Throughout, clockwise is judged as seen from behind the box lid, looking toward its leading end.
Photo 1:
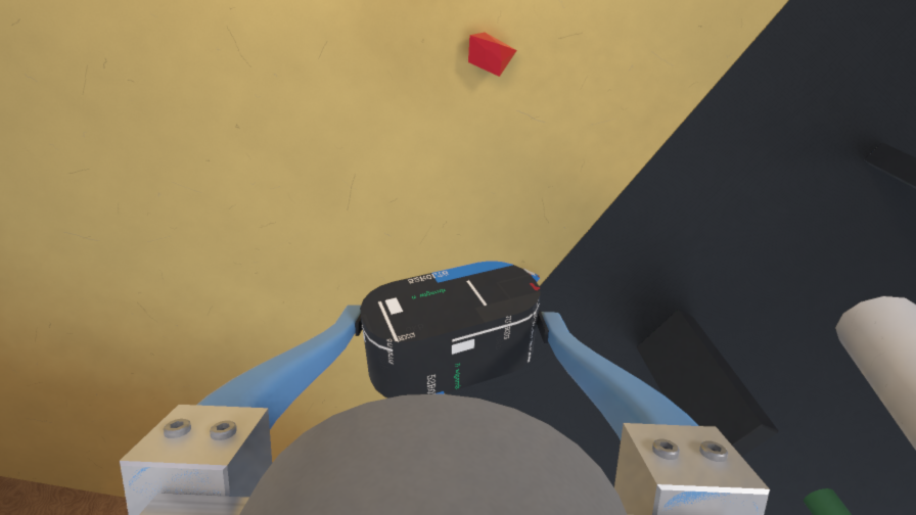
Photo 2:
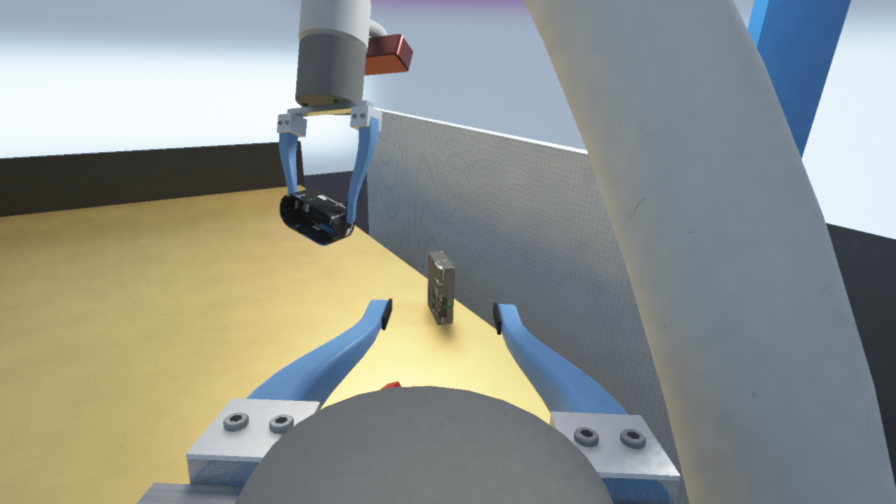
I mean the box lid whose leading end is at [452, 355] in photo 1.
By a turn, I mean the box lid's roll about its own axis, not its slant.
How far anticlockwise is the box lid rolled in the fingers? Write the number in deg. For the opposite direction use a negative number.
24

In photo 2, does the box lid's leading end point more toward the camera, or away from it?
Toward

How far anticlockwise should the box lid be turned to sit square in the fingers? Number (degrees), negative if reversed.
-24
